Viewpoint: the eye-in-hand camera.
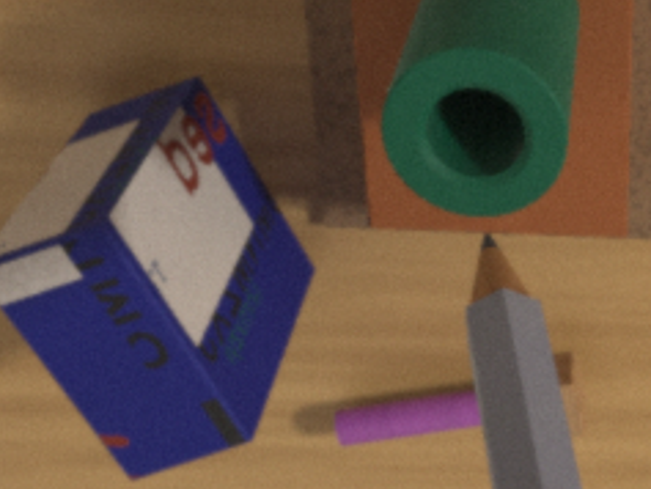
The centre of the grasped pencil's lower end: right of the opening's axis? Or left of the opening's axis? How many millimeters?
Right, 3.8 mm

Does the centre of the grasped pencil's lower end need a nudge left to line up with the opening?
Yes

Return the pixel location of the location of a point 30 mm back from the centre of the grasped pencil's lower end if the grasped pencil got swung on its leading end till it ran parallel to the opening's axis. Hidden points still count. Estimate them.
[463, 371]

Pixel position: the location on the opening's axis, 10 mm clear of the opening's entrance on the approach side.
[468, 169]

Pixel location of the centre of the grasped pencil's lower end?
[487, 236]

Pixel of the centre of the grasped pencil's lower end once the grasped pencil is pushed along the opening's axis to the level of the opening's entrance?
[503, 145]

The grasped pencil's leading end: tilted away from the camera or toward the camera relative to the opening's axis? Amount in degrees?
Toward, 9°

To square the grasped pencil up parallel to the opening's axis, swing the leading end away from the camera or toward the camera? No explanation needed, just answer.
Away

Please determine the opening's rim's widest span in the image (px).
101 px

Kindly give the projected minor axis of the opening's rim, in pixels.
88 px

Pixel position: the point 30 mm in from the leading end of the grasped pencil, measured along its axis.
[521, 413]

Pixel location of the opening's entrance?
[475, 136]

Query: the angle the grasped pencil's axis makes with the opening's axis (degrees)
16°
